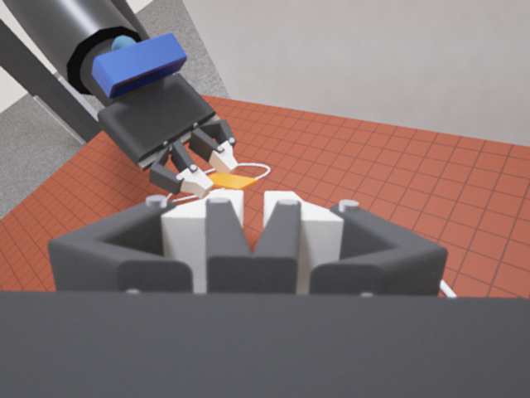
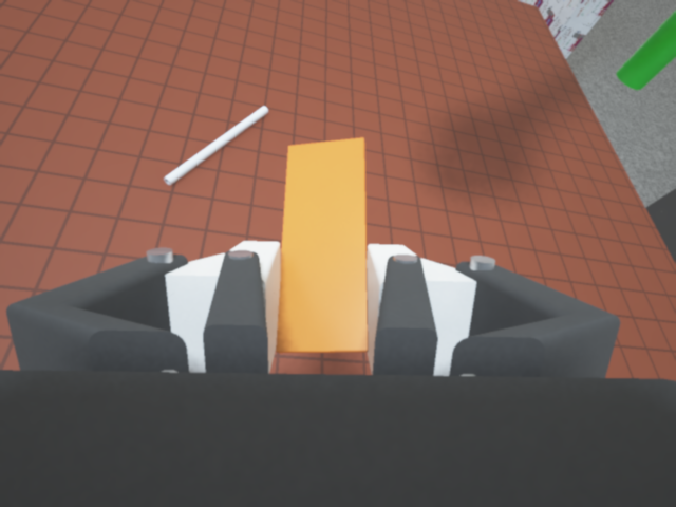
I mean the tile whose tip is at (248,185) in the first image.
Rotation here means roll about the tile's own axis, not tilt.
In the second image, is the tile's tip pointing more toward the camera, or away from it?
away
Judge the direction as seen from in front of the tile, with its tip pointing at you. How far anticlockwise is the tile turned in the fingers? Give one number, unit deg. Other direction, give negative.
-13
